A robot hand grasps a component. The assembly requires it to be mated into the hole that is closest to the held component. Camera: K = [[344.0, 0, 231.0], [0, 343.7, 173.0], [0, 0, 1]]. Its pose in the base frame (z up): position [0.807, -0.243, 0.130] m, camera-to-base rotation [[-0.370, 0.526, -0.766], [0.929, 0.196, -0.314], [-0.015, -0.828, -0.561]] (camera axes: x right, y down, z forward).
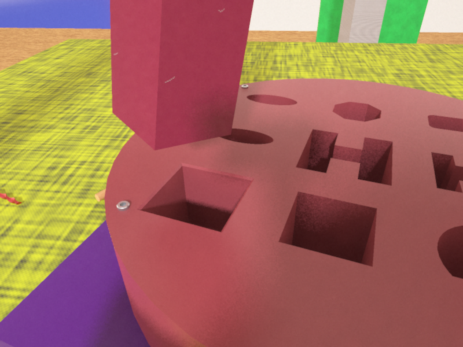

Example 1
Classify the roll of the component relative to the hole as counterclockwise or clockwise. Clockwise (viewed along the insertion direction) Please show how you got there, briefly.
Across its bottom, its midline runs from (131, 130) to (205, 118)
Matched to the hole, that would run from (147, 138) to (191, 111)
So it's rolled about 29° clockwise
Answer: Clockwise
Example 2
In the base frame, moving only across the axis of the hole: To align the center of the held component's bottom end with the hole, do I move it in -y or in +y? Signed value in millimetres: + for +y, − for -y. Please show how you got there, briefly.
Move right ≈ 8.5 mm, along [-0.52, 0.86, 0.00]
Move away from the camera ≈ -6.1 mm, along [-0.86, -0.52, 0.00]
y: 8.5 × 0.86 + -6.1 × -0.52 = 10.5 mm
Answer: 10.5
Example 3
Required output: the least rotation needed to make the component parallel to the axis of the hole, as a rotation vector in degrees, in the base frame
[8, 6, 0]
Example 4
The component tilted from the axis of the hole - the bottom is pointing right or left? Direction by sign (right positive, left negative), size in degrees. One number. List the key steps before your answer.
Bottom at (171, 123)
30 mm back along its center line: (177, 47)
If it were straight, that would be at (162, 47)
The difference has a component of 15.0 px right
At about 2.81 px/mm, that's 15.0 / 2.81 = 5.3 mm
Its upper end leans asin(5.3 / 30) = 10° that way, so its bottom points left
Answer: -10
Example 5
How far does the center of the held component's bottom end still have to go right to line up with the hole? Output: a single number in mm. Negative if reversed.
8.5
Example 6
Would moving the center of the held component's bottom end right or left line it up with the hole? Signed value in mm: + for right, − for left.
8.5
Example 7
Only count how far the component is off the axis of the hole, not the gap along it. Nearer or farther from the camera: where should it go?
nearer
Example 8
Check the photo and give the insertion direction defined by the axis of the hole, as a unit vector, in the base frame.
[0.00, 0.00, -1.00]
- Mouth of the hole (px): (198, 192)
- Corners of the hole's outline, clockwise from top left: (182, 164), (251, 178), (220, 230), (140, 208)
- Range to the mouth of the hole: 15.5 cm
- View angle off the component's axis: 66°
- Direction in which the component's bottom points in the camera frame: [-0.16, 0.84, 0.51]
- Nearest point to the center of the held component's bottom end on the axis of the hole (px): (193, 128)
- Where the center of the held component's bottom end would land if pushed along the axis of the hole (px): (179, 186)
